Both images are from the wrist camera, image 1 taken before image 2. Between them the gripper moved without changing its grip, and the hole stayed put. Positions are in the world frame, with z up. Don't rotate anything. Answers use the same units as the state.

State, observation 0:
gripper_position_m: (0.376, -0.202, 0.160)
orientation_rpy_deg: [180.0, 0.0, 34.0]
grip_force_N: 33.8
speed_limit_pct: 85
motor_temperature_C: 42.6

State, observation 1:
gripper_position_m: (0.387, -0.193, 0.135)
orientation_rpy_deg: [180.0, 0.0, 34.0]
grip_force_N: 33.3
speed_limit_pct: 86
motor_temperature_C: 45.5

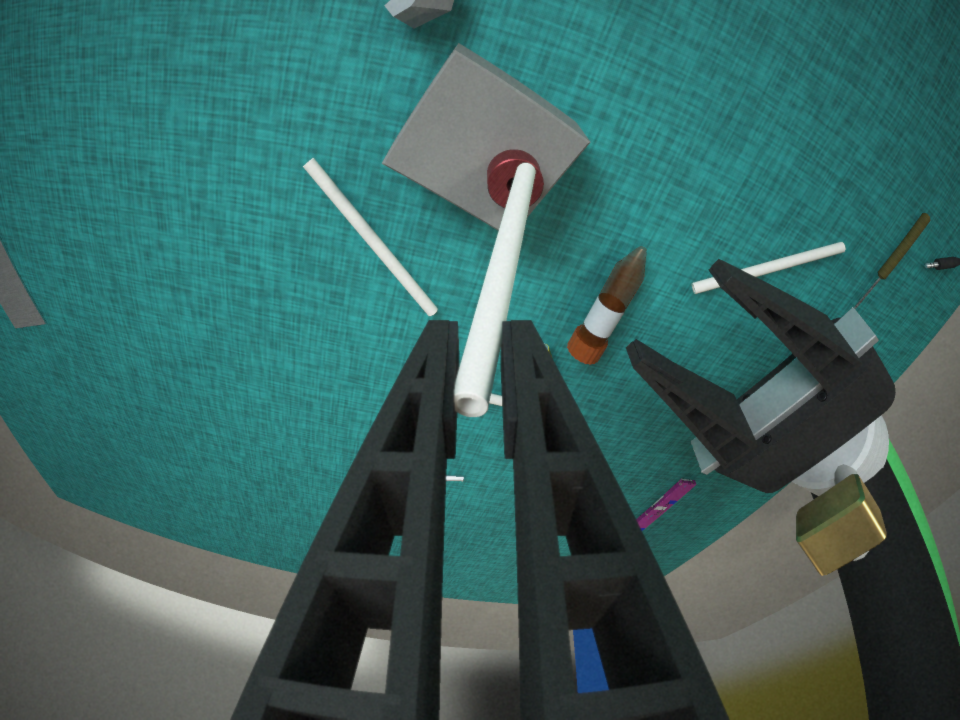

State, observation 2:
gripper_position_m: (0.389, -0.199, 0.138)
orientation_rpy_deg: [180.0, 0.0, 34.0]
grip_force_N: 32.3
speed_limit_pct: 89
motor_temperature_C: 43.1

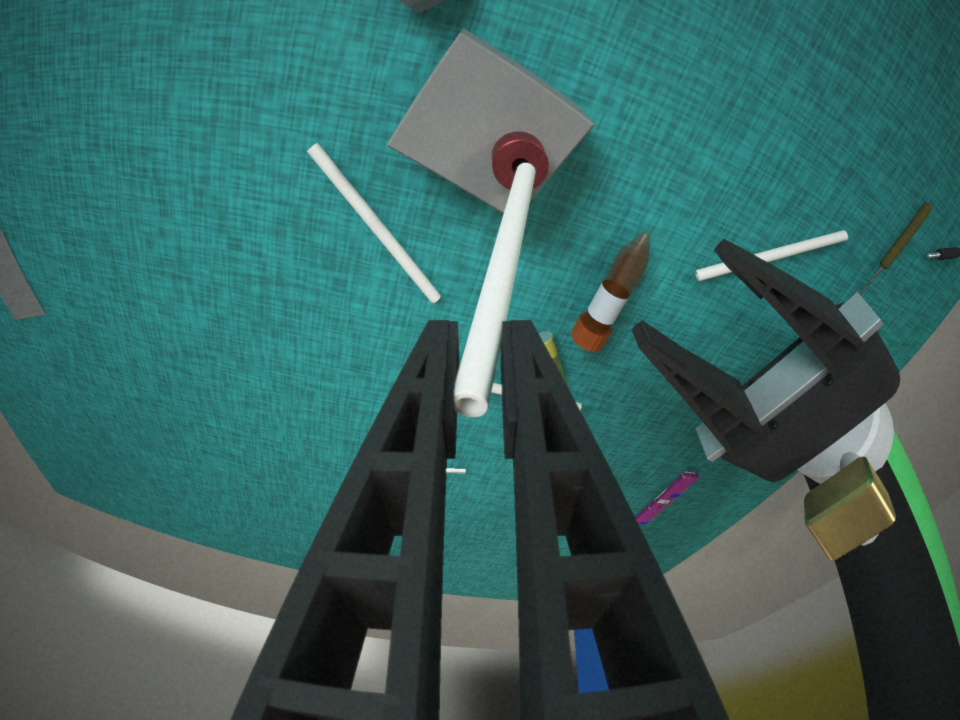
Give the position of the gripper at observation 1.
(0.387, -0.193, 0.135)
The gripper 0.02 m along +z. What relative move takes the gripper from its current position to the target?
(0.000, 0.000, 0.020)
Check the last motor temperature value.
43.1 C
